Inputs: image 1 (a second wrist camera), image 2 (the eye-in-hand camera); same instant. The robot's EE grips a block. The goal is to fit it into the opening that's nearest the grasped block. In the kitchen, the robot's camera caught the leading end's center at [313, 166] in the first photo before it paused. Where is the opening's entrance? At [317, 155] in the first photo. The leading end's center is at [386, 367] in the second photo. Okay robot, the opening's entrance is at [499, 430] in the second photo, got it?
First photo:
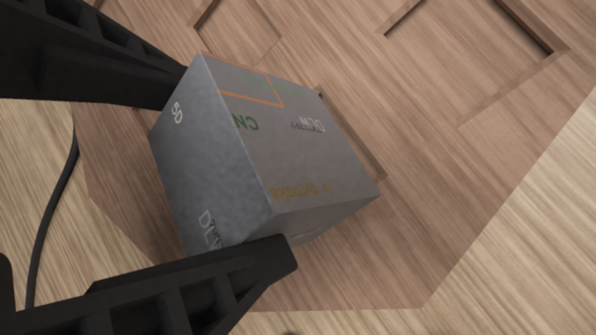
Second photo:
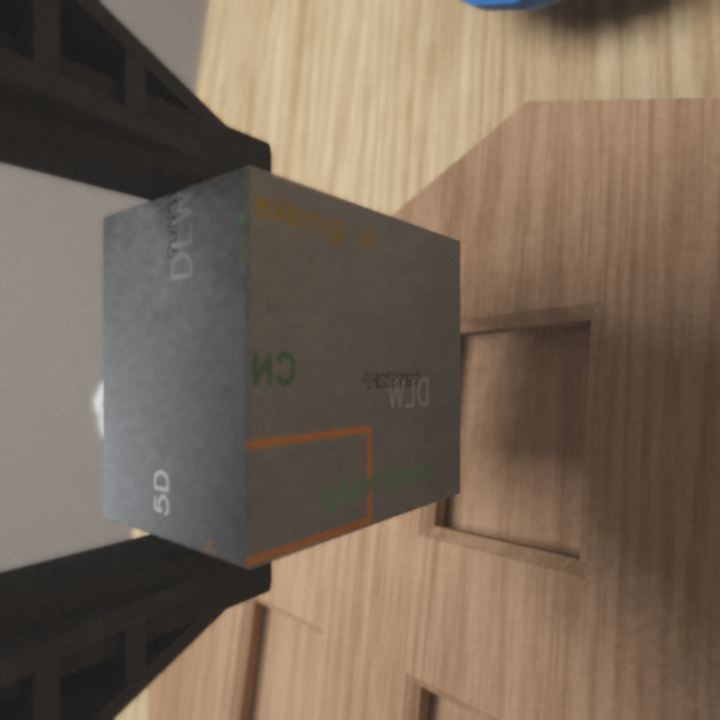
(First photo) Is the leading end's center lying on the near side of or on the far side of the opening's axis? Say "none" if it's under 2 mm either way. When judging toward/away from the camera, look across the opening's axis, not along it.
Near side

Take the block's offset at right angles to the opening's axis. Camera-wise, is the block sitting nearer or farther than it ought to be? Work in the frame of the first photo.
nearer

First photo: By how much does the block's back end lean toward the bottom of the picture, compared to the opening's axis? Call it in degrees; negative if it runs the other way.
-4

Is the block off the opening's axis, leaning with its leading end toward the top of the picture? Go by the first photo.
No

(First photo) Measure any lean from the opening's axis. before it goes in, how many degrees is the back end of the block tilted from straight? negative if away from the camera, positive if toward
-13°

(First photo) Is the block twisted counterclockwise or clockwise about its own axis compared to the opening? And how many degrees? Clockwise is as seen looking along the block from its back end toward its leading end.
Clockwise, 1°
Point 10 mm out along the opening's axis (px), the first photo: [306, 156]
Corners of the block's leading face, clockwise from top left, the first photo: [315, 90], [382, 195], [310, 241], [263, 145]
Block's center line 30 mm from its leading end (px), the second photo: [216, 367]
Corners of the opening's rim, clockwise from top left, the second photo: [444, 331], [585, 316], [573, 560], [427, 526]
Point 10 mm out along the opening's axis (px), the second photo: [462, 423]
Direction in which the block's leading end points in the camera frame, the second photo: [0.63, 0.00, 0.78]
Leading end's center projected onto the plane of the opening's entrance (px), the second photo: [478, 390]
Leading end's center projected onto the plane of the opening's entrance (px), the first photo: [339, 162]

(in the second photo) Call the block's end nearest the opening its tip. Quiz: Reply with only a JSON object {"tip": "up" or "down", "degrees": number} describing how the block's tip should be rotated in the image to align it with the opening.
{"tip": "down", "degrees": 9}
